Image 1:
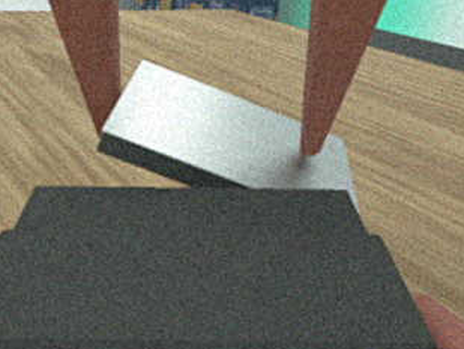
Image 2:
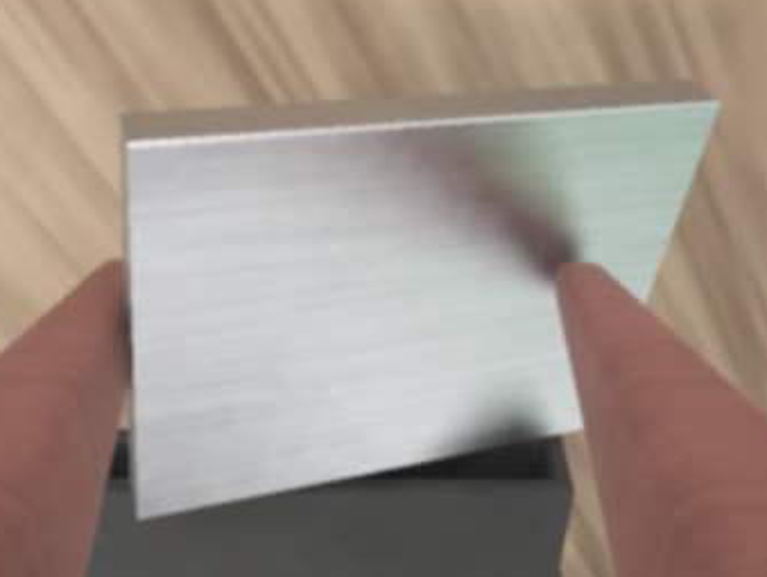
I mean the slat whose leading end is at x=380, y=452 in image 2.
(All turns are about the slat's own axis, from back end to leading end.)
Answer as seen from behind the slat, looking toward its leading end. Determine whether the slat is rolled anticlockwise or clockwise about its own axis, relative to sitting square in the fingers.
anticlockwise

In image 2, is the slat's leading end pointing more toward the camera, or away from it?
away
